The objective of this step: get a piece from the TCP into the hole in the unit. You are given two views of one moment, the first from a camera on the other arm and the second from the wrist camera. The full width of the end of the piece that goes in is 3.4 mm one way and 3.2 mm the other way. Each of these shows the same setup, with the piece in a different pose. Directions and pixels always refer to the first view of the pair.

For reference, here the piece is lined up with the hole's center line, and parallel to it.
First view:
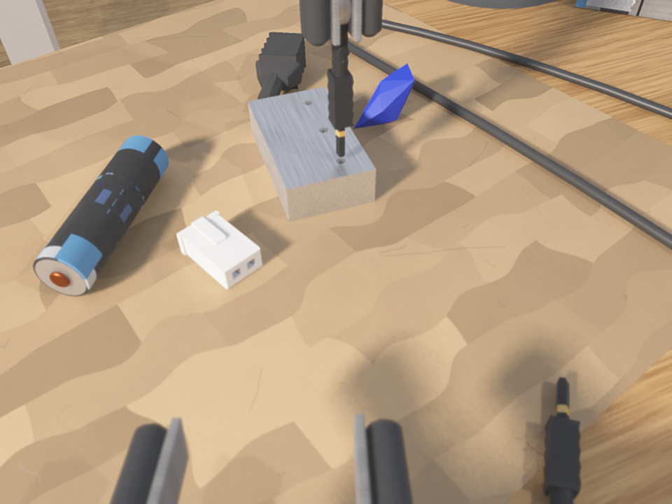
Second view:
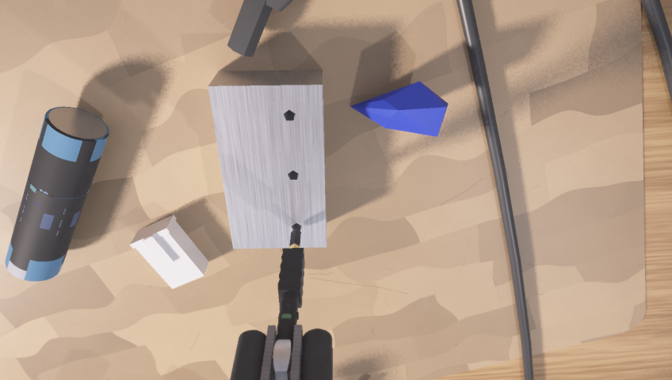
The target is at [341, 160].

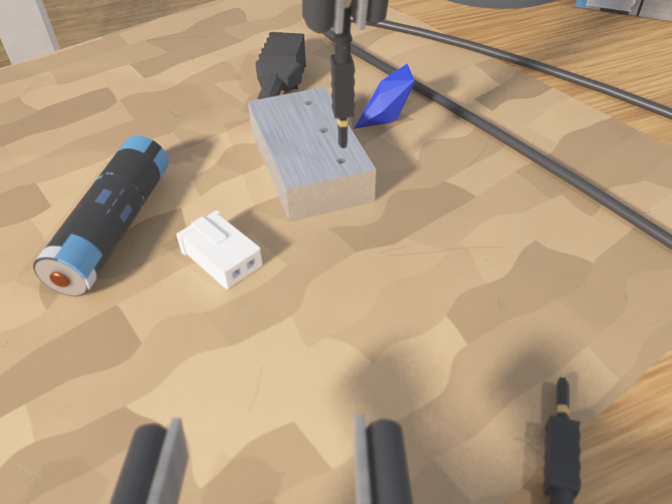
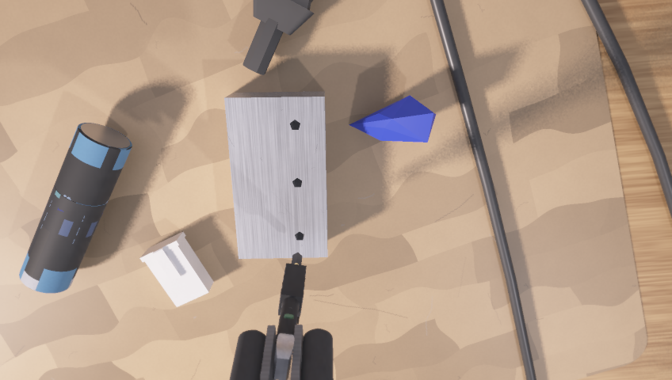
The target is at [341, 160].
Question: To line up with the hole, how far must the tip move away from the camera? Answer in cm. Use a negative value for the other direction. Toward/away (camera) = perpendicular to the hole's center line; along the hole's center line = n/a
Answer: 0.3
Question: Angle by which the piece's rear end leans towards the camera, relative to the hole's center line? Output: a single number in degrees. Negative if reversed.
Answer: 0
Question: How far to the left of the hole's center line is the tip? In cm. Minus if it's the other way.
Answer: -0.1
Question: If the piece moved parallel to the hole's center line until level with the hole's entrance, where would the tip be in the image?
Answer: [343, 166]
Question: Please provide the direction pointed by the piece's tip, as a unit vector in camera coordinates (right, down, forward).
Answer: [0.01, 0.70, 0.72]

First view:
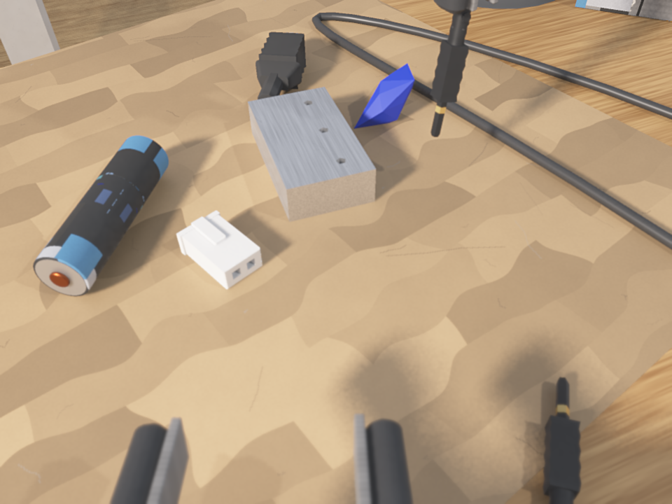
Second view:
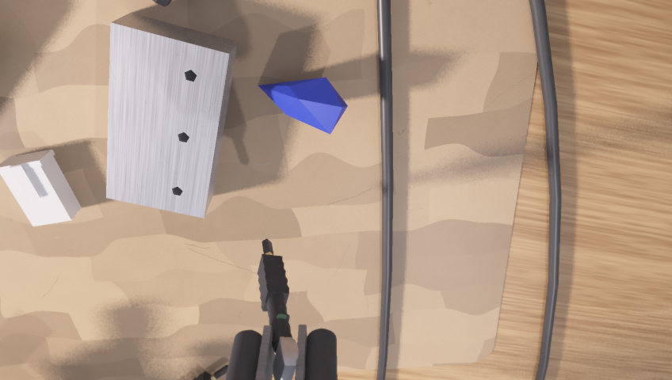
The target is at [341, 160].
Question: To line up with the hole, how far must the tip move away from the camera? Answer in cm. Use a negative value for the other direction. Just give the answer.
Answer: -0.7
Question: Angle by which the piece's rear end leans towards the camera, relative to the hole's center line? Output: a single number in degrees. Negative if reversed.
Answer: -11
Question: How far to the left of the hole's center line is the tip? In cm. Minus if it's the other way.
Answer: -3.3
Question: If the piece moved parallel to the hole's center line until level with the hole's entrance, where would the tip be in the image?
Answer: [432, 153]
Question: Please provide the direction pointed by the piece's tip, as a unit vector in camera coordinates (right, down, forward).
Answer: [-0.11, 0.80, 0.59]

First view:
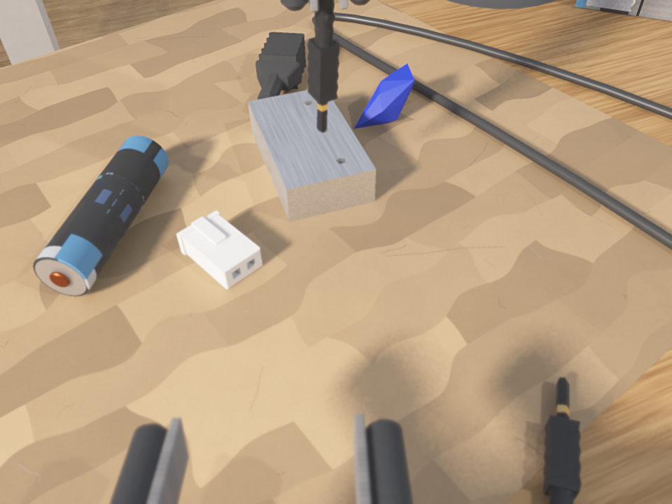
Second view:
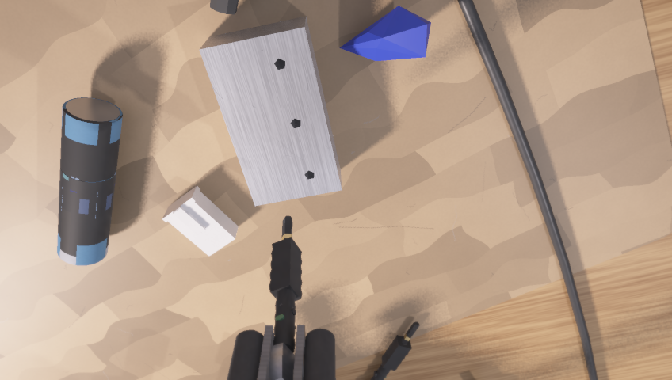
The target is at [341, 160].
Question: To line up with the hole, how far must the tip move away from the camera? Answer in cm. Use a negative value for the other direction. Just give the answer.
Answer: 0.7
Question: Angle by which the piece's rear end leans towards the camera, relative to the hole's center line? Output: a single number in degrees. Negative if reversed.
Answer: 6
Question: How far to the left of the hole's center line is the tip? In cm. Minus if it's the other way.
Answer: 0.6
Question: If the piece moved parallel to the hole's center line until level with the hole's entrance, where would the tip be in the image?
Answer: [323, 172]
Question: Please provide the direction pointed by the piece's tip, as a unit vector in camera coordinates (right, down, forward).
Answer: [-0.03, 0.62, 0.78]

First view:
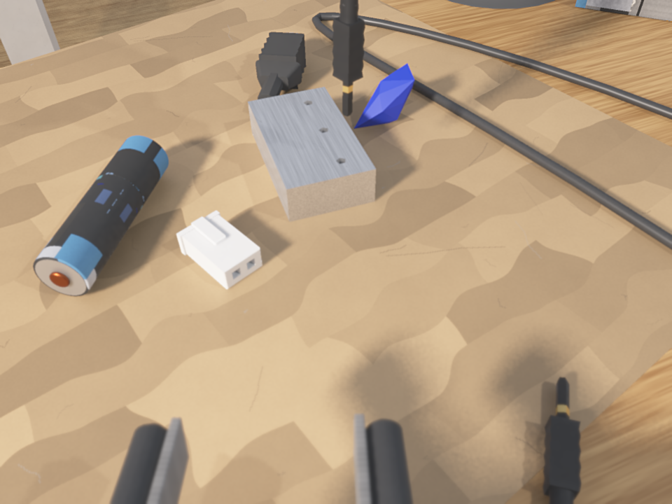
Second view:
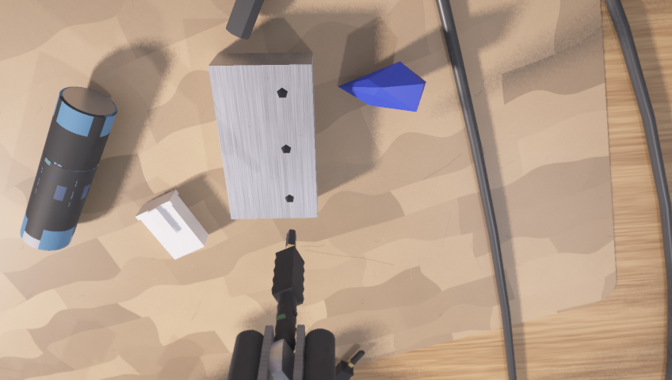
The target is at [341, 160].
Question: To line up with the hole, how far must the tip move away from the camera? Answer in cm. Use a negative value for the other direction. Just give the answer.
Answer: 0.1
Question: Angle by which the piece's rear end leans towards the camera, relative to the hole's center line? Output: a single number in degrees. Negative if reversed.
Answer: 0
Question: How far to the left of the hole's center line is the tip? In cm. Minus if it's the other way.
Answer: -0.2
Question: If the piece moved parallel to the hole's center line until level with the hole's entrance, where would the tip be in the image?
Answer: [347, 161]
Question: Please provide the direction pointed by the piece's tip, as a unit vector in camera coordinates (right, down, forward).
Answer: [0.00, 0.70, 0.71]
